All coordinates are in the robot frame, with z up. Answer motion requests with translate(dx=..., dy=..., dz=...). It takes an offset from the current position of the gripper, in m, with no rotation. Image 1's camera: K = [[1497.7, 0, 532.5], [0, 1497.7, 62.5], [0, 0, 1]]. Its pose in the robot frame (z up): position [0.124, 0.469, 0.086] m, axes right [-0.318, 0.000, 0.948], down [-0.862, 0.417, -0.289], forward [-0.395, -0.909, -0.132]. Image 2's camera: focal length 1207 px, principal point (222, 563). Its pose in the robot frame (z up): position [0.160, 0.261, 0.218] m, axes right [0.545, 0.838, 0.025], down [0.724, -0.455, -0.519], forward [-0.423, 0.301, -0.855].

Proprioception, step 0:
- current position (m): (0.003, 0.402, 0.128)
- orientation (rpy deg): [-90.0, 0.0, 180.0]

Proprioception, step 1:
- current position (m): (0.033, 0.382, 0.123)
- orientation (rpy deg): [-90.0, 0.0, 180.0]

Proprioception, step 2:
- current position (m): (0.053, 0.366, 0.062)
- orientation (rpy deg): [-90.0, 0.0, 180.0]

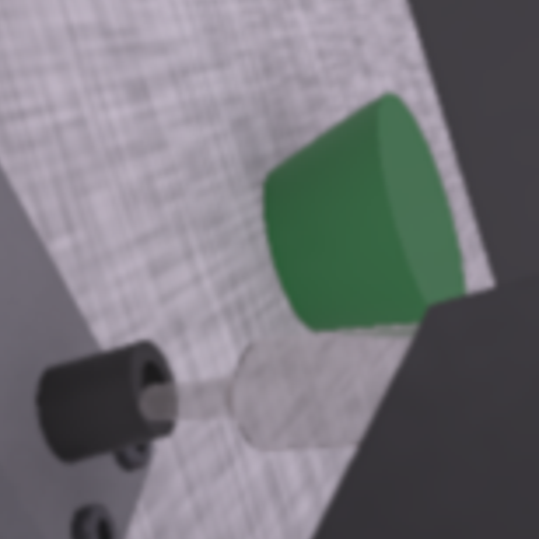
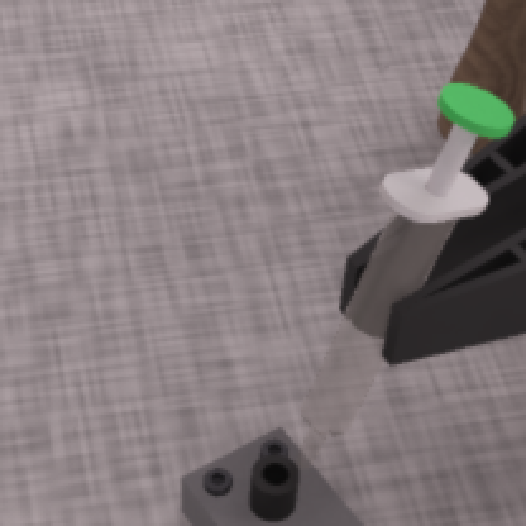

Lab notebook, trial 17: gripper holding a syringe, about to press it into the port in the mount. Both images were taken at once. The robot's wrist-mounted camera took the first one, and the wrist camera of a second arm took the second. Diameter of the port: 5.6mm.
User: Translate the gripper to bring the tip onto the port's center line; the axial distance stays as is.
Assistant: translate(dx=-0.002, dy=-0.005, dz=0.000)
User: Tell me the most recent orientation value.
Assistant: [-90.0, 0.0, 180.0]
